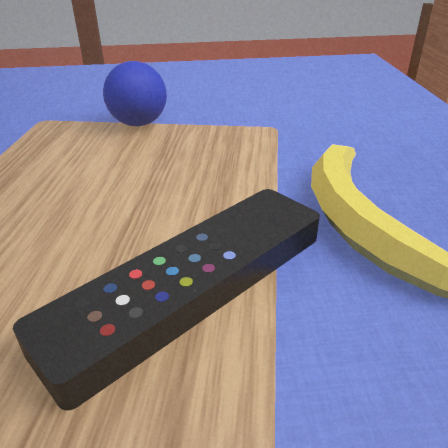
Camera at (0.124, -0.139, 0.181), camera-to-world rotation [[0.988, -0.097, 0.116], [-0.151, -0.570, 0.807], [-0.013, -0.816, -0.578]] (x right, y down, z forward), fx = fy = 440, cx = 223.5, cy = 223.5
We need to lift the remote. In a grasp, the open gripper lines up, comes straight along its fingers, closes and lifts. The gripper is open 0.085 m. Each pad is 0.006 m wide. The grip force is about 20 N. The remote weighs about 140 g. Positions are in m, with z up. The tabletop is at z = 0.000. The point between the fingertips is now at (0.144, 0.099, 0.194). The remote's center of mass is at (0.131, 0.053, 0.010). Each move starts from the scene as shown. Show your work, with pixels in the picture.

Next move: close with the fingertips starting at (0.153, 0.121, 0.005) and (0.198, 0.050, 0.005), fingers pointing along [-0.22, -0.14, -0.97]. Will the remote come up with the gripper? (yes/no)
Open fingertips: (211, 212) and (302, 271)
Their height above the table: 0.005 m
Way in: clear.
The fingers overlap it by 0.016 m from their tips.
Width at the pads: 0.049 m
Once gripped, the pads press on it head-on.
Weight: about 140 g
Center of mass: (190, 274)
The pads can hold that.
Answer: yes

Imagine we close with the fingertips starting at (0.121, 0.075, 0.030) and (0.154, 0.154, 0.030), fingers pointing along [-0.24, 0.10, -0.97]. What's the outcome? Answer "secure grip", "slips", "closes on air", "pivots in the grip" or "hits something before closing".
Open fingertips: (168, 226) and (207, 161)
Their height above the table: 0.030 m
Way in: clear.
Between the pads: nothing. They close 0.010 m short of it.
Answer: closes on air

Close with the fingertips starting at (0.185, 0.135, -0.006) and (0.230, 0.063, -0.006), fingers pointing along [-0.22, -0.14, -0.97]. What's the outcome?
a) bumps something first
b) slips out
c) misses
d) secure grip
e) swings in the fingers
Open fingertips: (252, 211) and (343, 265)
Their height above the table: -0.006 m
Way in: a finger hits the banana at (365, 217).
Answer: a
